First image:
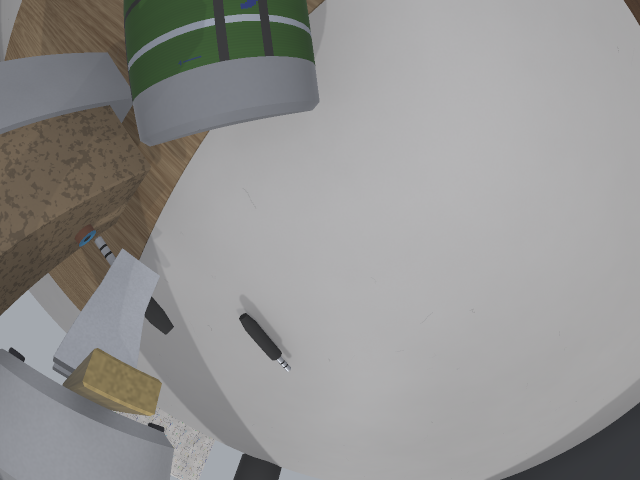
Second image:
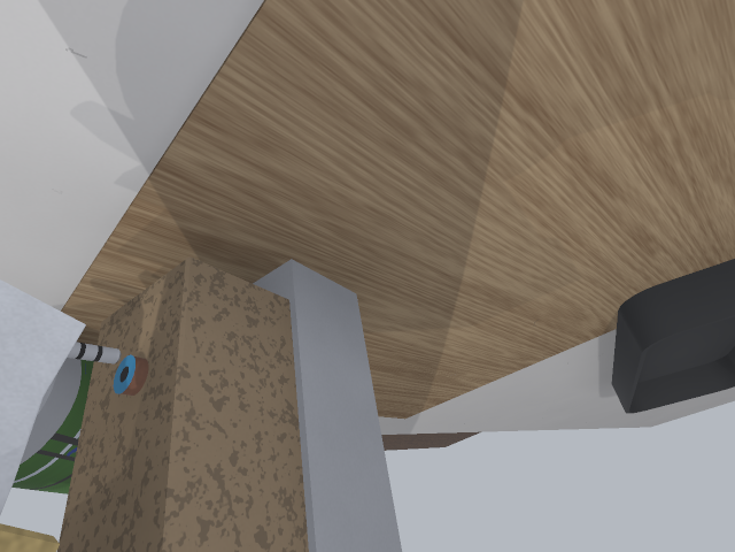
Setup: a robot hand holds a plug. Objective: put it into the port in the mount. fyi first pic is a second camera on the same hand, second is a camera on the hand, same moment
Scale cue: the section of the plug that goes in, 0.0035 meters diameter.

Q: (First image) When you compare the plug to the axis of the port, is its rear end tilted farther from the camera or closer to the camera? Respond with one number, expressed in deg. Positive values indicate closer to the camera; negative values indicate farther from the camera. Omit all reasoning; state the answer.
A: 2
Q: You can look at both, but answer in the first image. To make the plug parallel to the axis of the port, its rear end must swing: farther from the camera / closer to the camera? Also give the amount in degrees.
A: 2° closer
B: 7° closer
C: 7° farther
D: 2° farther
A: D
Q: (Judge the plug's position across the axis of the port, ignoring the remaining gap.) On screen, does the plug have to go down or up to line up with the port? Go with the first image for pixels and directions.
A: Down
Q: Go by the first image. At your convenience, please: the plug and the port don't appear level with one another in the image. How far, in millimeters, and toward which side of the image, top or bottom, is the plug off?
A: Toward the top, 3.2 mm
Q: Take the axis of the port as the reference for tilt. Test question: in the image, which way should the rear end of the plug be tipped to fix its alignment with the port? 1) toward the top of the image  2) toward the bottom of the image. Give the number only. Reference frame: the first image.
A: 1
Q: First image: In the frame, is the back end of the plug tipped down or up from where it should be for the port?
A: down
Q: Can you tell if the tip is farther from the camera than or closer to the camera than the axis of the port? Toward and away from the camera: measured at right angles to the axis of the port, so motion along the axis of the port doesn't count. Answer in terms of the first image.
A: Farther
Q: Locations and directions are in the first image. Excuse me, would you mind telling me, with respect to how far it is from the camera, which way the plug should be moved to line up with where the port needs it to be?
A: Nearer the camera
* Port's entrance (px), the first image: x=87, y=238
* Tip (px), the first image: x=97, y=238
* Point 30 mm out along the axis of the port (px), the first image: x=135, y=298
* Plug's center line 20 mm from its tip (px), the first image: x=126, y=279
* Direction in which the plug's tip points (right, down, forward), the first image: [-0.57, -0.77, -0.26]
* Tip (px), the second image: x=118, y=356
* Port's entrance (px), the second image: x=124, y=374
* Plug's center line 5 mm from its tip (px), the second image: x=95, y=353
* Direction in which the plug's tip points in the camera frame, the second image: [0.57, 0.30, 0.76]
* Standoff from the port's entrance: 2.1 mm
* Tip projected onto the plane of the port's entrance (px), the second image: x=127, y=358
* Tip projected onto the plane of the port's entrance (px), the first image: x=94, y=234
